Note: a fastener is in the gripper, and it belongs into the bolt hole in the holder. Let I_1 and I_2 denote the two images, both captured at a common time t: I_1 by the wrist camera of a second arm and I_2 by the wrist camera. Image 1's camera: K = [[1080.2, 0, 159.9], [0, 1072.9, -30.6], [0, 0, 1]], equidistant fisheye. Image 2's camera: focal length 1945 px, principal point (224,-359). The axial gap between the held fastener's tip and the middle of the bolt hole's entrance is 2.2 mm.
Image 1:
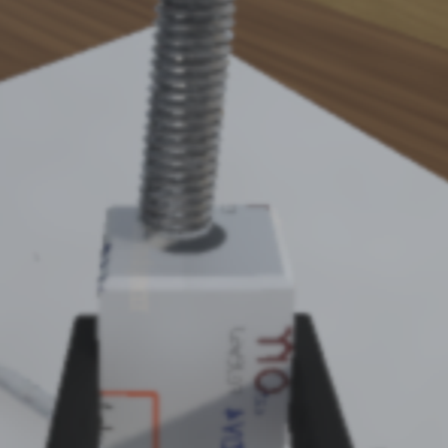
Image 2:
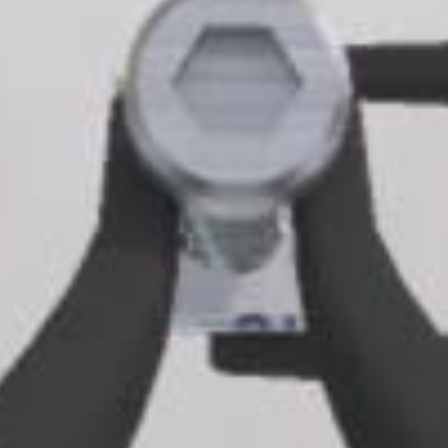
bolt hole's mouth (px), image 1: (185,235)
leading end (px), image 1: (173,224)
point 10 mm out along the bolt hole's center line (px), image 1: (186,166)
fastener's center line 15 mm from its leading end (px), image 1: (184,117)
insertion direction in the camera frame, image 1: [0.00, 0.98, 0.21]
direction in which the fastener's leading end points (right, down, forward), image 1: [-0.09, 0.97, 0.21]
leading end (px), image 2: (232,223)
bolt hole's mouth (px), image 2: (221,208)
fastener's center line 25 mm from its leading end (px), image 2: (234,174)
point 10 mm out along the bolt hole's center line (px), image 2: (221,199)
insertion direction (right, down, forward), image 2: [0.00, 0.35, 0.94]
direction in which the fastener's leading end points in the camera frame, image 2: [0.00, 0.43, 0.90]
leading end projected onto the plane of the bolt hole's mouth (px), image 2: (232,225)
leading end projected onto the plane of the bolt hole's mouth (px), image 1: (173,239)
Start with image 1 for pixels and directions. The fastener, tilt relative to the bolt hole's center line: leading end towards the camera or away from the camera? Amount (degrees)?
0.1 degrees towards
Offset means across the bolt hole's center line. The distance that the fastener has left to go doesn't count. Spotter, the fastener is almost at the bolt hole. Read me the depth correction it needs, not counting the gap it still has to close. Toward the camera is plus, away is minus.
-1.1 mm
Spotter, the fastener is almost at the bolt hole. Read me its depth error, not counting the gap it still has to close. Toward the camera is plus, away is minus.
+1.1 mm
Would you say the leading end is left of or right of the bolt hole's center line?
left
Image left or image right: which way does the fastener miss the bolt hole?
Image left
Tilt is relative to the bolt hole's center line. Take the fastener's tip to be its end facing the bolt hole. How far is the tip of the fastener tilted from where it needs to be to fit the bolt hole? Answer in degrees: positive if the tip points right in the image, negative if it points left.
-4.9°
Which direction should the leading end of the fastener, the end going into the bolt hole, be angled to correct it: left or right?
right
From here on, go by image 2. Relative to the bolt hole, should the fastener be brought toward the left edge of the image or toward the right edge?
It should be brought toward the left edge.
